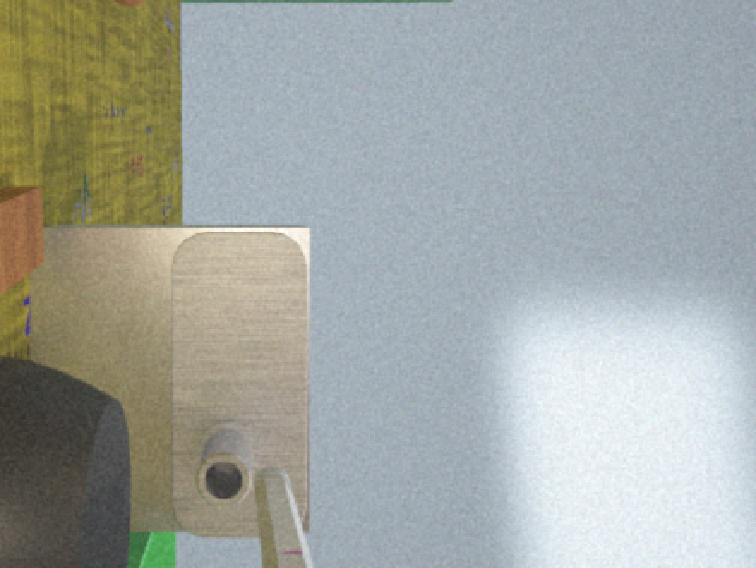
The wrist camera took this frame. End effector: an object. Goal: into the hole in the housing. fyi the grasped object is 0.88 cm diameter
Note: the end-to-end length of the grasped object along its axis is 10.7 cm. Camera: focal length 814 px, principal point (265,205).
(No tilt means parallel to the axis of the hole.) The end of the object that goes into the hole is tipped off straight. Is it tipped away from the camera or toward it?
away
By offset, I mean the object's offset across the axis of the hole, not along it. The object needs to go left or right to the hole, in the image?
Left
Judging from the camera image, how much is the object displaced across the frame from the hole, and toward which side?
12.0 mm toward the right
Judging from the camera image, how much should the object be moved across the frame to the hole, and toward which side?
12.0 mm toward the left
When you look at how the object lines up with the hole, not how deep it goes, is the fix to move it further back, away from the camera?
Yes
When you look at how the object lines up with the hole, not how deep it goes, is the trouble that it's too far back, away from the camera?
No
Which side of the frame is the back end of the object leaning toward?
Right
